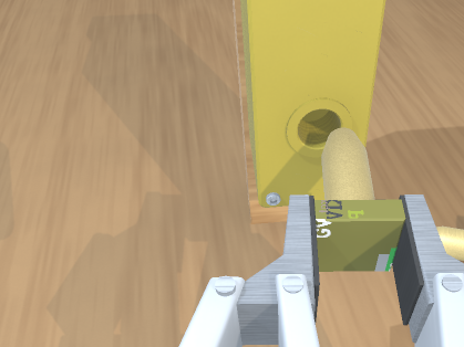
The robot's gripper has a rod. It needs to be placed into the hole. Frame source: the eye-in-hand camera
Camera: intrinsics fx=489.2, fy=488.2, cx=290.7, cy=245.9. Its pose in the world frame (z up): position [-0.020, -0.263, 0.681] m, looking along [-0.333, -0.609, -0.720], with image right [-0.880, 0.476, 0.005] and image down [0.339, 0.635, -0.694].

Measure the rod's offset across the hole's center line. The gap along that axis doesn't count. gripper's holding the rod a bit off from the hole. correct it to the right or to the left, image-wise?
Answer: to the left
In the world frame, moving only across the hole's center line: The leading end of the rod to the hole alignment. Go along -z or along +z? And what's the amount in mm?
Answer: 1 mm +z
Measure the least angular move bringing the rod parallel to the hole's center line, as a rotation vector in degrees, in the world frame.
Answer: [5, -2, 7]
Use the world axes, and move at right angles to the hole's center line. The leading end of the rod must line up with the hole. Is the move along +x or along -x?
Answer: +x
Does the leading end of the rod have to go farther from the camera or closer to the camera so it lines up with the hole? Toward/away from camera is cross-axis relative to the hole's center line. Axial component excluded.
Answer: closer
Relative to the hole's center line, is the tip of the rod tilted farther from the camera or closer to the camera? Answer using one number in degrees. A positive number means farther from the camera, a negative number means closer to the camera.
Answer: -2.9
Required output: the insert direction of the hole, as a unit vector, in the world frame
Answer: [-0.35, -0.94, 0.00]
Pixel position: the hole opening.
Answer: (319, 129)
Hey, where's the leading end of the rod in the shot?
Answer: (341, 139)
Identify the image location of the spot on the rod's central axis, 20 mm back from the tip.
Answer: (347, 181)
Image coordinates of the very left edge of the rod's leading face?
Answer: (328, 143)
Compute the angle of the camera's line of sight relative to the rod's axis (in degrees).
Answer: 39.6
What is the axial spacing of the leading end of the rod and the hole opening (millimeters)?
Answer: 5
